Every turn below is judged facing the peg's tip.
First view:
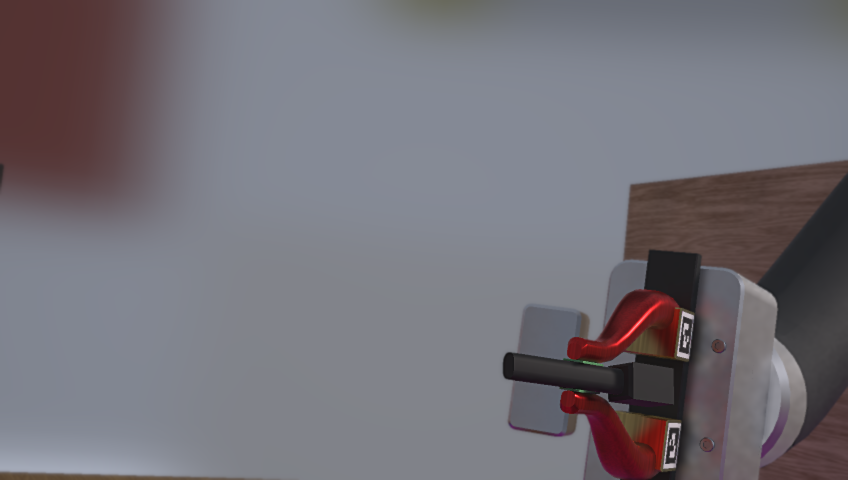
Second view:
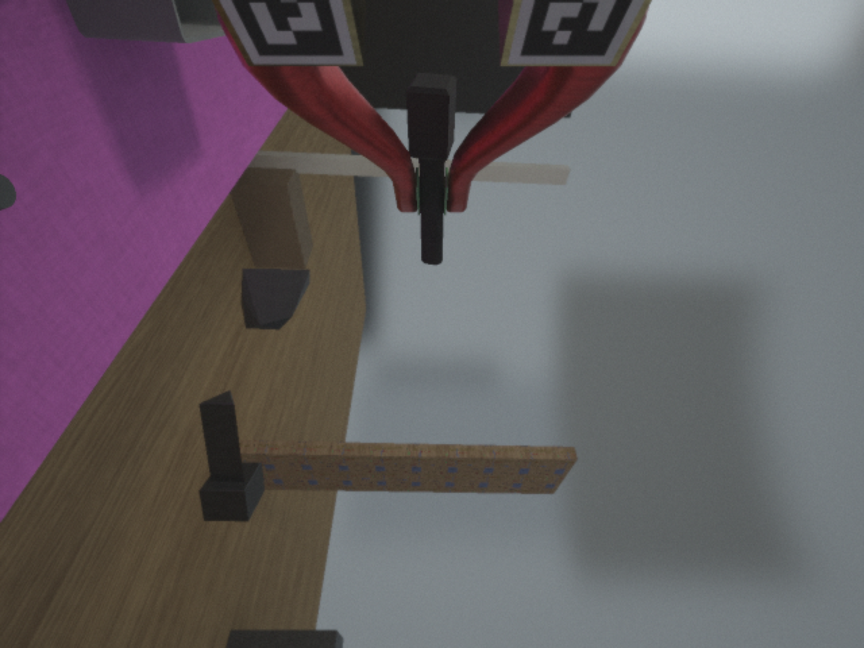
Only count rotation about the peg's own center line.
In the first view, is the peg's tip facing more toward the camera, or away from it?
Toward
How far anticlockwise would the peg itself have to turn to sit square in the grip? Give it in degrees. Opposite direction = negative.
-12
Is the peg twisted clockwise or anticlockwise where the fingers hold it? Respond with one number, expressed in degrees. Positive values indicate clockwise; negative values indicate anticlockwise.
-12
